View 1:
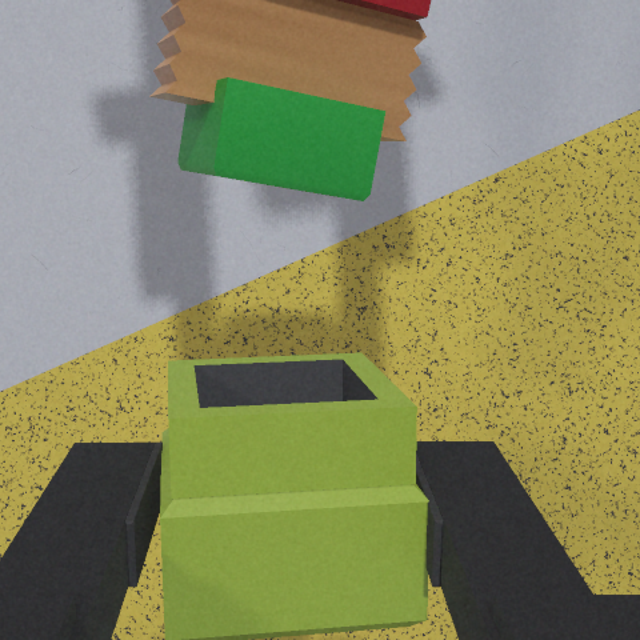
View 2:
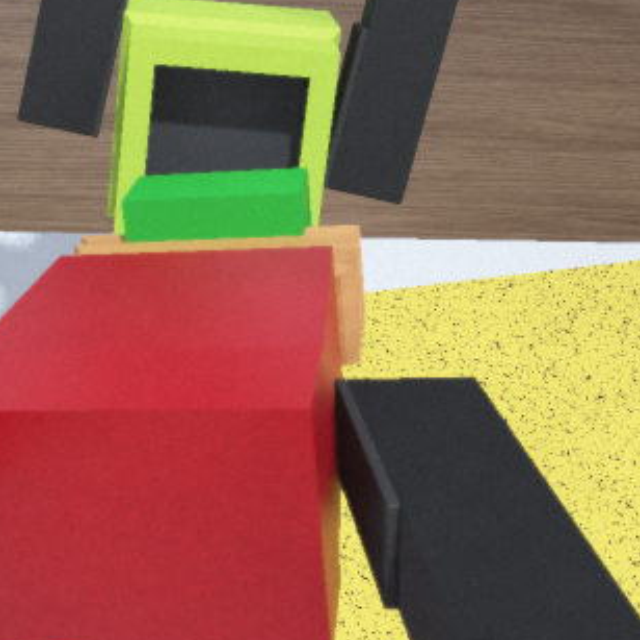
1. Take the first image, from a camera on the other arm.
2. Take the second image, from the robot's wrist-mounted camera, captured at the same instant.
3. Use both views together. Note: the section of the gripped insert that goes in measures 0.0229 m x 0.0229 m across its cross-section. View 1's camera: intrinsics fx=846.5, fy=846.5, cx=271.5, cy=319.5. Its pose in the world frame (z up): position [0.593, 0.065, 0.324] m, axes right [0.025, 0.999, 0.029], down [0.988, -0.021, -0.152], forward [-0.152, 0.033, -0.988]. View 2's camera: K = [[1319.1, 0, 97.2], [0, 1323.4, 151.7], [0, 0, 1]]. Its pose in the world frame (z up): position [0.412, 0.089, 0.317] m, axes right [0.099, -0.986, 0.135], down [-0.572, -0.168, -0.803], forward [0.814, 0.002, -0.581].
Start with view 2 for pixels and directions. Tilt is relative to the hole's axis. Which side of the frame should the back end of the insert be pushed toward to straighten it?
Right
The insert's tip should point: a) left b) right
a
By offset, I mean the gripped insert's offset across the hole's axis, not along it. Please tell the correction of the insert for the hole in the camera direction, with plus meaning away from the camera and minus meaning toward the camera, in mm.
-7 mm
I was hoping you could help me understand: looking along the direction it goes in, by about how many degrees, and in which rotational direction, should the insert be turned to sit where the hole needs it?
11.4° clockwise
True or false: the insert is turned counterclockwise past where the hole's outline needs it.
True
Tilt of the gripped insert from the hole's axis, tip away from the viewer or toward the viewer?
away
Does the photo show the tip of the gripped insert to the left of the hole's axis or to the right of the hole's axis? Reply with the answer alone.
left
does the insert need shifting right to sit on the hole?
yes
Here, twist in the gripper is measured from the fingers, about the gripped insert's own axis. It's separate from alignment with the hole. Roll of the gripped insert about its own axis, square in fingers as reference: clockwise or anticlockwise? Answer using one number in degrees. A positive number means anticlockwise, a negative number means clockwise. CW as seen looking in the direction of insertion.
5.4
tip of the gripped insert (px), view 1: (267, 185)
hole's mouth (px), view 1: (278, 381)
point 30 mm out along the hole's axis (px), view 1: (275, 173)
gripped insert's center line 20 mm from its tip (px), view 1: (290, 47)
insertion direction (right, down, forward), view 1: [0.01, 0.98, 0.18]
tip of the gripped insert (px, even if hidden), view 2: (231, 249)
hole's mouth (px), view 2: (224, 145)
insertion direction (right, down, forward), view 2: [0.05, -0.28, 0.96]
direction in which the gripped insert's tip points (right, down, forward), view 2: [0.23, -0.26, 0.94]
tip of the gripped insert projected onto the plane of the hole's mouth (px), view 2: (222, 187)
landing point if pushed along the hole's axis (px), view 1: (270, 370)
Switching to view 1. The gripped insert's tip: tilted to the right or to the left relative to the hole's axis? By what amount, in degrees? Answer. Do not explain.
left, 10.5 degrees
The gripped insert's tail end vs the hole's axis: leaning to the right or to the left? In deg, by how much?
right, 10.5 degrees
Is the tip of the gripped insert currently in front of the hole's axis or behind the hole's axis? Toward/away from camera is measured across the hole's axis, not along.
behind
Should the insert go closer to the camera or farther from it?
Closer
